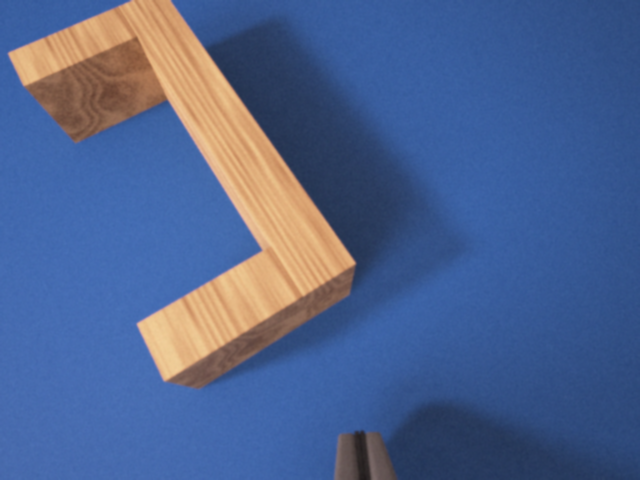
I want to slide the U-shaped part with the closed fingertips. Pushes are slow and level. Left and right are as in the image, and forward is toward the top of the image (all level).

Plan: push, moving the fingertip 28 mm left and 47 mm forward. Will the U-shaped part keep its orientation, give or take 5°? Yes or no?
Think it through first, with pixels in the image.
The push goes from (359, 449) to (271, 293).
In the image, it goes mostly up.
The center of mass is at (202, 161). Projected to the push's height, it's at (204, 166).
The push's line passes through the center of mass.
Pushing up, through the center of mass, slides it with almost no turn.
Answer: Yes

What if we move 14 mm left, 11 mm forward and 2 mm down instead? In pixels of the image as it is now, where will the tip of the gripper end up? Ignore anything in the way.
(312, 409)

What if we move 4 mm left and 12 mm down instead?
(345, 447)
